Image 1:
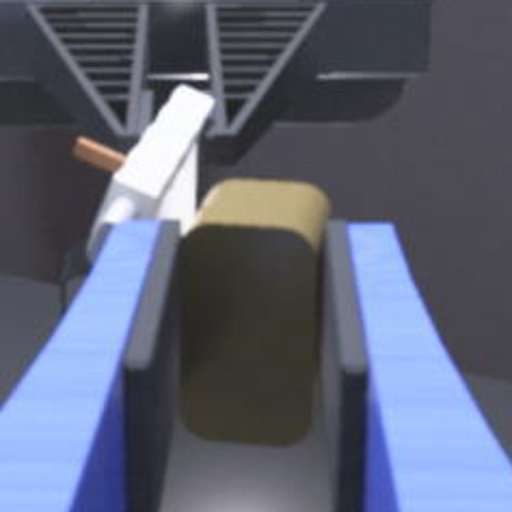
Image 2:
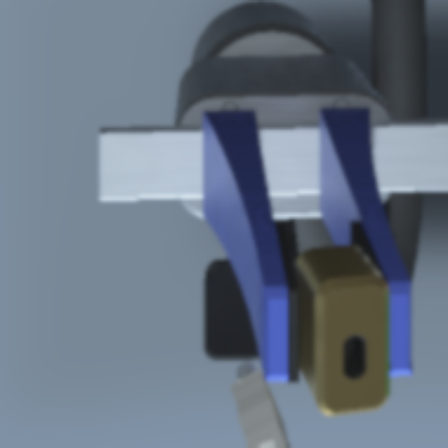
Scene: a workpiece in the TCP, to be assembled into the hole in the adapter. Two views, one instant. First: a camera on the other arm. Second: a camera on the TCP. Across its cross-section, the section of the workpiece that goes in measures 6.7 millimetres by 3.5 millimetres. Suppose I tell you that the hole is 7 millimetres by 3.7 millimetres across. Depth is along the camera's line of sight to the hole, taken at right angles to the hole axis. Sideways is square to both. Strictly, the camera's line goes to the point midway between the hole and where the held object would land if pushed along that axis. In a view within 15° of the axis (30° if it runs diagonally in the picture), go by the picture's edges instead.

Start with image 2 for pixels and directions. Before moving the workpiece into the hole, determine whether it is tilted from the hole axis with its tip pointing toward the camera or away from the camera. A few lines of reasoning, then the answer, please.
If it were straight, the workpiece would be seen about 29° from end-on
It's seen about 31° from end-on
Its back end leans 31 - 29 = 2° away from the camera, so its tip points toward the camera
Final answer: toward
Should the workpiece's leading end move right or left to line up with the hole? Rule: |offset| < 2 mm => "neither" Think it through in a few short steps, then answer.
Tip at (249, 380), hole at (354, 357)
Gap along the axis ≈ 2.9 mm
Pushed straight in, it lands at (246, 371)
Its miss has a component of 104.2 px left
Scale that way ≈ 5.87 px/mm
Offset = 104.2 / 5.87 = 17.8 mm
Final answer: right
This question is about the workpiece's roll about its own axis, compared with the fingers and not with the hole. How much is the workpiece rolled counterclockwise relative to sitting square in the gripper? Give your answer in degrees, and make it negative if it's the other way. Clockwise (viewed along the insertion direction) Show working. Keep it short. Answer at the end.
Across its tip, its midline runs from (240, 385) to (259, 375)
Square in the fingers, that would run from (239, 381) to (260, 379)
So it's rolled about 22° counterclockwise
Final answer: +22
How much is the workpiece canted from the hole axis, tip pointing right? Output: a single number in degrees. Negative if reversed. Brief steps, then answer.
Tip at (249, 380)
10 mm back along its center line: (260, 414)
If it were straight, that would be at (261, 411)
The difference has a component of 2.5 px left
At about 6.49 px/mm, that's 2.5 / 6.49 = 0.4 mm
Its back end leans asin(0.4 / 10) = 2° that way, so its tip points right
Final answer: +2
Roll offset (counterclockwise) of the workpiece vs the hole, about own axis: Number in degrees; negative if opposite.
+22
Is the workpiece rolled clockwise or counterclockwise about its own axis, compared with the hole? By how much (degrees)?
counterclockwise, 22°
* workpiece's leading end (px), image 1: (106, 245)
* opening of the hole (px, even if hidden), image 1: (268, 267)
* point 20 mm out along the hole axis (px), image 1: (291, 212)
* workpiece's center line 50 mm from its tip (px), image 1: (185, 122)
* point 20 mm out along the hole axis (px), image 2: (391, 418)
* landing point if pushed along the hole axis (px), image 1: (99, 253)
